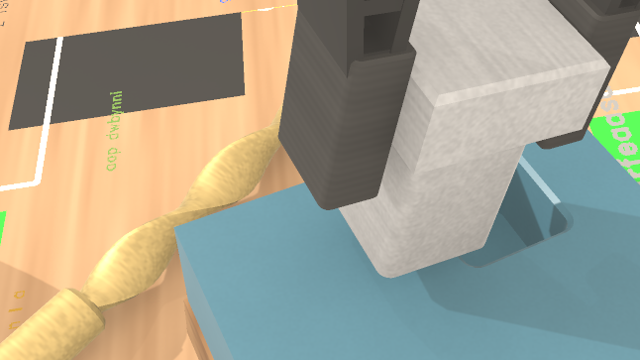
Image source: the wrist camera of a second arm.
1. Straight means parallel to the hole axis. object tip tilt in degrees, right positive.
-8

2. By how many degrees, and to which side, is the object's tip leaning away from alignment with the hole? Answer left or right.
8 degrees, left

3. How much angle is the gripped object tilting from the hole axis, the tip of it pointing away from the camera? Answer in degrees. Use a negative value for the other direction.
-3

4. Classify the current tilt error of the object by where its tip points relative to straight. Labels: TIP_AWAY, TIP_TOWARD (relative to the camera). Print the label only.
TIP_TOWARD

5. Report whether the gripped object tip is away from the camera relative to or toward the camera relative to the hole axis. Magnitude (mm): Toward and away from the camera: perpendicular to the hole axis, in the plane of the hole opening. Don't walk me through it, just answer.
Toward, 10.0 mm

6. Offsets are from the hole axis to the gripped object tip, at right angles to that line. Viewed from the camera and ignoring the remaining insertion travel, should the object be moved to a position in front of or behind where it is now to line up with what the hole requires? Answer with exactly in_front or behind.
behind
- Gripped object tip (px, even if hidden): (406,220)
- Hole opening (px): (491,202)
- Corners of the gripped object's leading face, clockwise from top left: (333,195), (425,170), (480,246), (384,278)
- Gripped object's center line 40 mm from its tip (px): (460,49)
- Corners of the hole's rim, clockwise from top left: (411,181), (509,146), (573,224), (471,267)
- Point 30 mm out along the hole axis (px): (512,85)
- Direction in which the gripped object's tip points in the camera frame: [-0.24, 0.72, 0.65]
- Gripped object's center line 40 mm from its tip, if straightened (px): (420,49)
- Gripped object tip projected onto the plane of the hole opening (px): (405,231)
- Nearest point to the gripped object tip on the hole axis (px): (493,191)
